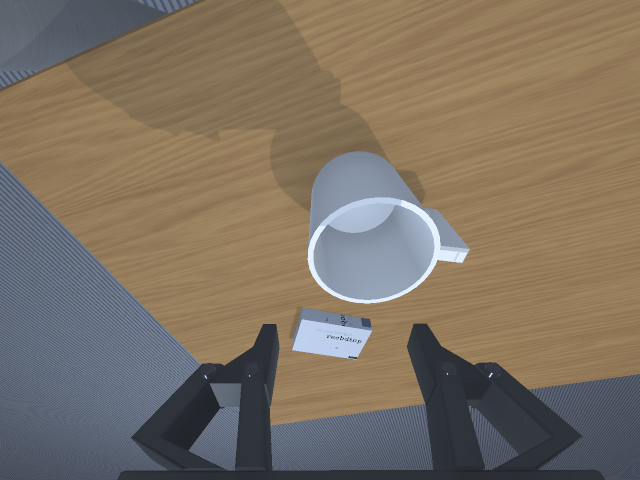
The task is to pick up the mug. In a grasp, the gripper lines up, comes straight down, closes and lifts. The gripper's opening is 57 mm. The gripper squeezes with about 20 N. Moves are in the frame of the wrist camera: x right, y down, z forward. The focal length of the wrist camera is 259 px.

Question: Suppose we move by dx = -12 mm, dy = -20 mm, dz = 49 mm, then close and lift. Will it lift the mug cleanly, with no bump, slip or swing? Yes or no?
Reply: No

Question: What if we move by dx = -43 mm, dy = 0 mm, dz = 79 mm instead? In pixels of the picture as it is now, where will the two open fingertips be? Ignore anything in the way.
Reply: (237, 296) and (314, 296)

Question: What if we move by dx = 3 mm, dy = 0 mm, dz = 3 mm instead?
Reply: (285, 334) and (414, 333)

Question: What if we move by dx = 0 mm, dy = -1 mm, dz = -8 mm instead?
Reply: (274, 340) and (415, 339)

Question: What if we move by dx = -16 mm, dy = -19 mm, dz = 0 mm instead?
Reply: (241, 291) and (372, 290)

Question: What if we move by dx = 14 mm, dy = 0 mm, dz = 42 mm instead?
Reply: (313, 310) and (409, 309)

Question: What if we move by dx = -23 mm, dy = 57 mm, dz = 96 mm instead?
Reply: (268, 362) and (339, 362)

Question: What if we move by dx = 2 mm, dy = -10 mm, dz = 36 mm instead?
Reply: (291, 294) and (391, 294)

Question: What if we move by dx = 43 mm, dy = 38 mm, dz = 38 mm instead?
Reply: (362, 377) and (460, 377)
